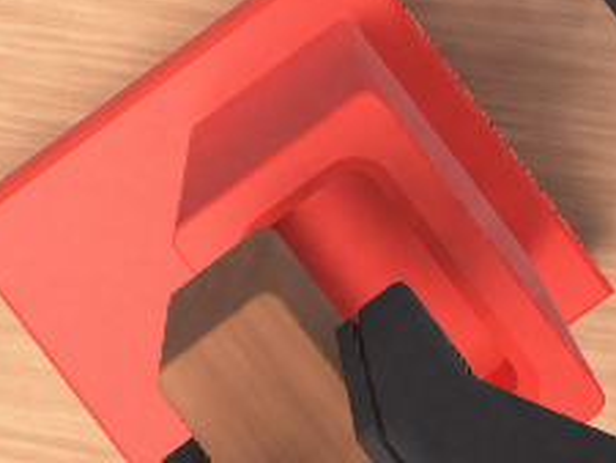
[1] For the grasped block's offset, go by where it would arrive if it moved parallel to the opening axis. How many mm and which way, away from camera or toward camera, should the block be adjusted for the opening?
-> 2.0 mm away from the camera.
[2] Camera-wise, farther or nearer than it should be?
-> Nearer
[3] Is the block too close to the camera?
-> Yes.
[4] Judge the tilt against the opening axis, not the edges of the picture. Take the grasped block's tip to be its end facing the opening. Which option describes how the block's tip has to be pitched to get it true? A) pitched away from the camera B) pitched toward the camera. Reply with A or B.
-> B
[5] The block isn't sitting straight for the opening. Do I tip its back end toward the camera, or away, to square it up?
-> Away
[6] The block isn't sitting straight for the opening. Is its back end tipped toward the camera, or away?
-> Toward
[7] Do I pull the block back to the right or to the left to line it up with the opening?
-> right
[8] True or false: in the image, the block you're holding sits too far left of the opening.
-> True
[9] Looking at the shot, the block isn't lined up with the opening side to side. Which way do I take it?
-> Right
